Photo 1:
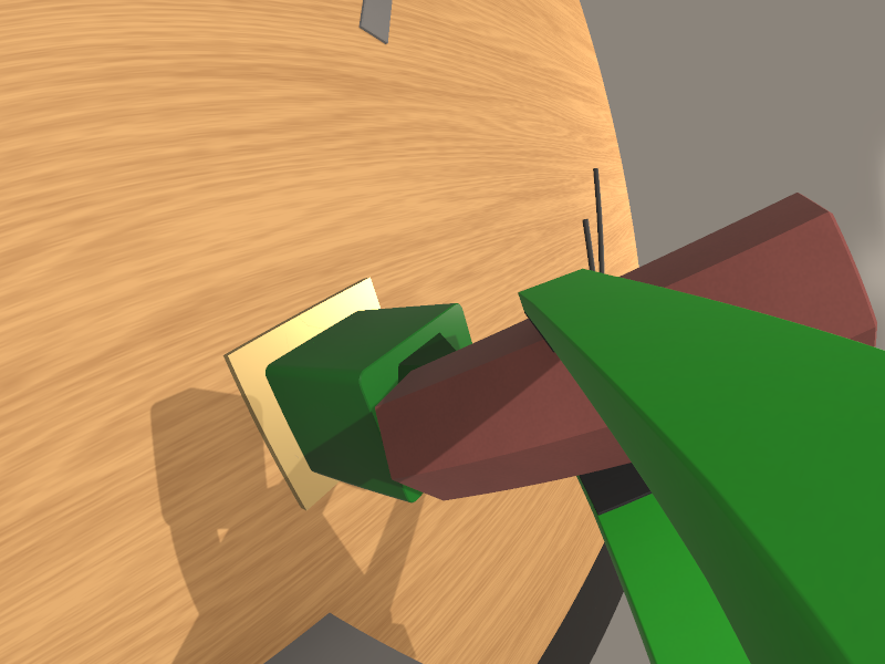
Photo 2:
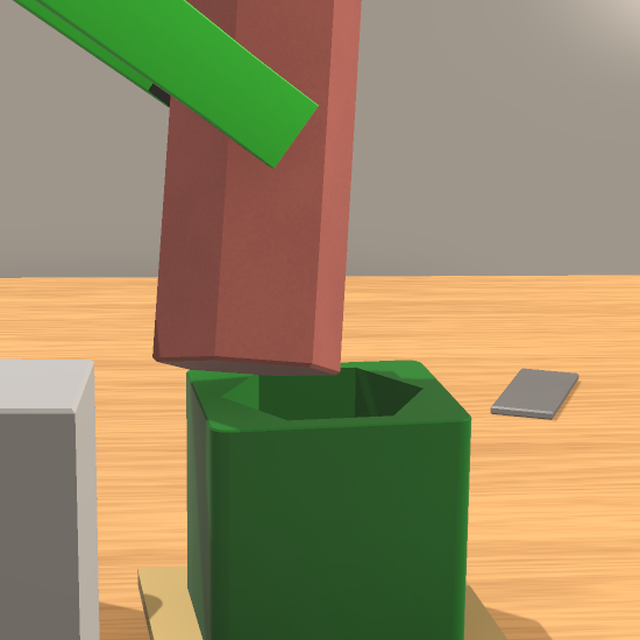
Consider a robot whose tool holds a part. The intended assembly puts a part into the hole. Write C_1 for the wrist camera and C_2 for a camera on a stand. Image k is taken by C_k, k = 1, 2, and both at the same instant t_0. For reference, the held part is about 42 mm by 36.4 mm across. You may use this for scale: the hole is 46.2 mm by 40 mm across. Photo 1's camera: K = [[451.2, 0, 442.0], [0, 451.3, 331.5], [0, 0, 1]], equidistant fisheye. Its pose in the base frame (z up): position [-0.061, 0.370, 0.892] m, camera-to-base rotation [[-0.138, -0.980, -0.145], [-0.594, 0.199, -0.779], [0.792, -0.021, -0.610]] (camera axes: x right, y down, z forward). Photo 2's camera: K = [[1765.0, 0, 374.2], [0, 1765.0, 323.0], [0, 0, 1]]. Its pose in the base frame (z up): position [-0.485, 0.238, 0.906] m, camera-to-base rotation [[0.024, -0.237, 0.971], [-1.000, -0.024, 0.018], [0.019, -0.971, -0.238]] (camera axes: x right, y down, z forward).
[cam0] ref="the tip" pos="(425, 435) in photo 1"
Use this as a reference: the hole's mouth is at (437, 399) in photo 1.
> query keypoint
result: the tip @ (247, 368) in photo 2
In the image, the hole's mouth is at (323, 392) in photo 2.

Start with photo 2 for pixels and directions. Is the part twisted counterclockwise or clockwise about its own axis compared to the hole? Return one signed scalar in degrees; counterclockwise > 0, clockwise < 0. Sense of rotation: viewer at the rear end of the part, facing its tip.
2
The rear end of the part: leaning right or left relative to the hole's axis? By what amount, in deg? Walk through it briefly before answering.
Tip at (247, 368)
50 mm back along its center line: (261, 145)
If it were straight, that would be at (247, 142)
The difference has a component of 12.3 px right
At about 4.6 px/mm, that's 12.3 / 4.6 = 2.7 mm
Its rear end leans asin(2.7 / 50) = 3° that way, so its tip points left
Answer: Right, 3°
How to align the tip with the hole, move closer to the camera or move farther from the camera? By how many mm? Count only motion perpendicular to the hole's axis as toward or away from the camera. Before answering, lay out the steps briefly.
Photo 2: tip at (247, 368), hole at (323, 392)
Photo 1: tip at (425, 435), hole at (437, 399)
Let g be the gap along the axis, d the offset away from photo 2's camera, and s the offset to the right in photo 2
s ≈ -16.9 mm
In photo 2 it looks 5.1 mm out along the axis: 0.96 g + 0.28 d + 0.01 s = 5.1
In photo 1 it looks 11.7 mm across the axis (down is positive): -0.9 d - 0.43 s = 11.7
Solving: g = 6.9 mm, d = -4.9 mm
Answer: Farther, 4.9 mm
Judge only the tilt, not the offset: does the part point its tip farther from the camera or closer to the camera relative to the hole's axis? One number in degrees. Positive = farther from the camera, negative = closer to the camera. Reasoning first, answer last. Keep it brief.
If it were straight, the part would be seen about 75° from end-on
It's seen about 94° from end-on
Its rear end leans 94 - 75 = 19° farther from the camera, so its tip points closer to the camera
Answer: -19
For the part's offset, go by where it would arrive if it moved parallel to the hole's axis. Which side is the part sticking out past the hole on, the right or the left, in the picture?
left
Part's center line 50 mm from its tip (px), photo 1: (566, 391)
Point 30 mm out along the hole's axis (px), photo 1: (514, 405)
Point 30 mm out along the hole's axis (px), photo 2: (325, 261)
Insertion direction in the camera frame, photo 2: [-0.02, 0.97, 0.24]
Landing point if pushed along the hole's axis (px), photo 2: (247, 398)
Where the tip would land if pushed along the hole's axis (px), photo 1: (408, 433)
